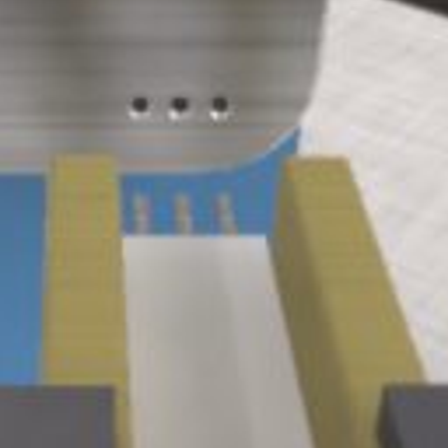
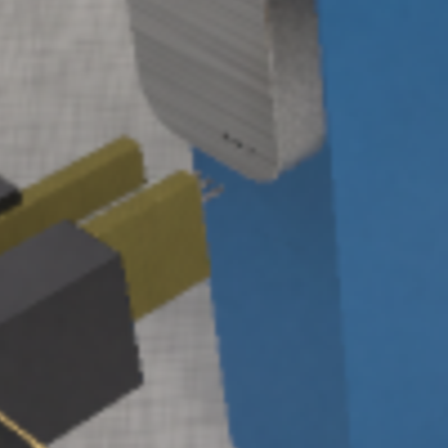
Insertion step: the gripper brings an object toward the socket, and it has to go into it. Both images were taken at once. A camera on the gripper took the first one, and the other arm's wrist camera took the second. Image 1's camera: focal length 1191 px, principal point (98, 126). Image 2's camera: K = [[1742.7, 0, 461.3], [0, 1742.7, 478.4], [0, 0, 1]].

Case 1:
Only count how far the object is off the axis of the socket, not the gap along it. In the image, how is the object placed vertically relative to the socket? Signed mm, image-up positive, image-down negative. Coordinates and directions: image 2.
-3.4 mm

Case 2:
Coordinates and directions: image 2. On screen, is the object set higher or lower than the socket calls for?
lower

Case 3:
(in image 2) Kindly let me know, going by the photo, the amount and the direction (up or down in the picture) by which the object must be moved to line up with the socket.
Up, 3.4 mm

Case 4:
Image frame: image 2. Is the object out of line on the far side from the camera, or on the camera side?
On the far side from the camera, 3.3 mm.

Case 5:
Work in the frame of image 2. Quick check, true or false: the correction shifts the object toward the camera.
True
